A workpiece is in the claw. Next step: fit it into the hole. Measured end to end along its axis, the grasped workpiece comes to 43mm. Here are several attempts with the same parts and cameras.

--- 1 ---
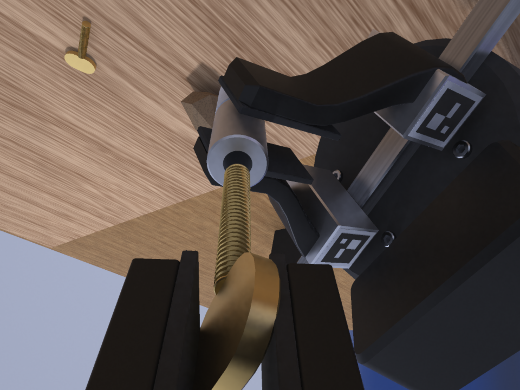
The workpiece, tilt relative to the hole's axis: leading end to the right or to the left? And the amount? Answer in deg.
0°
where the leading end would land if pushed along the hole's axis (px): (237, 164)
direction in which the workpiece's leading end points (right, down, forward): [-0.03, -0.54, 0.84]

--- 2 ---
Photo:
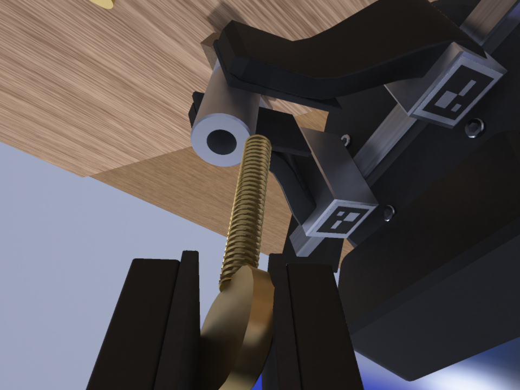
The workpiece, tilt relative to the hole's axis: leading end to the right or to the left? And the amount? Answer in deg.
0°
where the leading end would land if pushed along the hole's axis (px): (259, 131)
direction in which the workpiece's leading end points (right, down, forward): [0.09, -0.71, 0.70]

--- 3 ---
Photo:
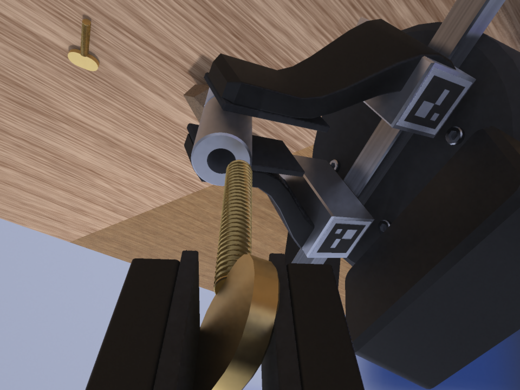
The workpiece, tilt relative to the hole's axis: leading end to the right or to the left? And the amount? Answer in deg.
0°
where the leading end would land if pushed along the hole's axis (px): (240, 156)
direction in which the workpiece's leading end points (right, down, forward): [-0.01, -0.56, 0.83]

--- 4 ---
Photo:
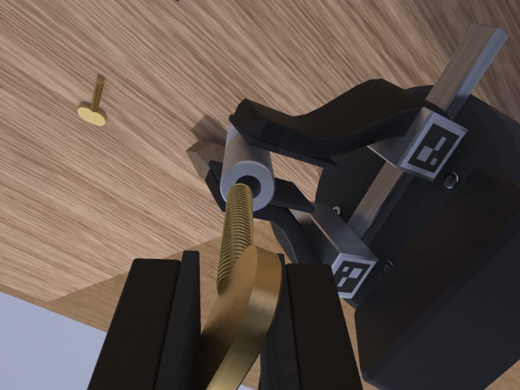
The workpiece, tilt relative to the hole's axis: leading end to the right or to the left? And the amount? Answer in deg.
1° right
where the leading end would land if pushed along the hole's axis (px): (240, 176)
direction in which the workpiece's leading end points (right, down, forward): [-0.02, -0.41, 0.91]

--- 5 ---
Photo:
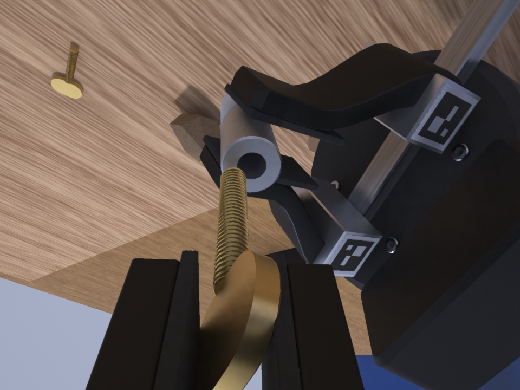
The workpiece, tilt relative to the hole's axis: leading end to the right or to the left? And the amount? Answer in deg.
2° right
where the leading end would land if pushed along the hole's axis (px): (232, 169)
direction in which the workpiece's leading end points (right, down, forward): [-0.05, -0.52, 0.86]

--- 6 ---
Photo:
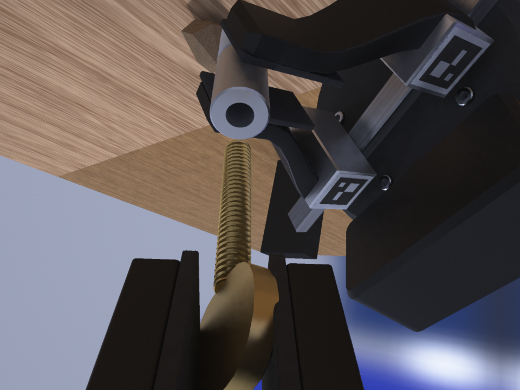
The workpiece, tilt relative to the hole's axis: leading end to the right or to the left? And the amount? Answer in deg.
0°
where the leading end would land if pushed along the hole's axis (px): (239, 115)
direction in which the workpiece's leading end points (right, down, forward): [-0.02, -0.68, 0.74]

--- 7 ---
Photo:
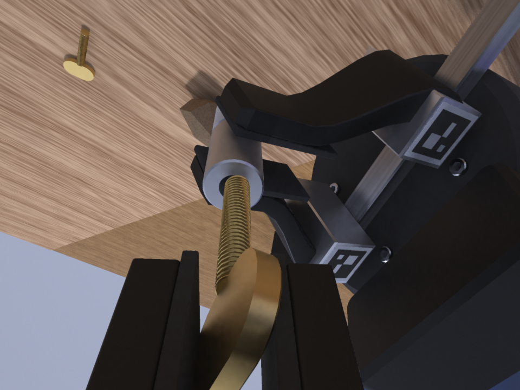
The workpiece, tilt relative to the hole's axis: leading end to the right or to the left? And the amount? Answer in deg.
0°
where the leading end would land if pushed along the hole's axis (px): (237, 180)
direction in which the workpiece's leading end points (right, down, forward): [-0.03, -0.47, 0.88]
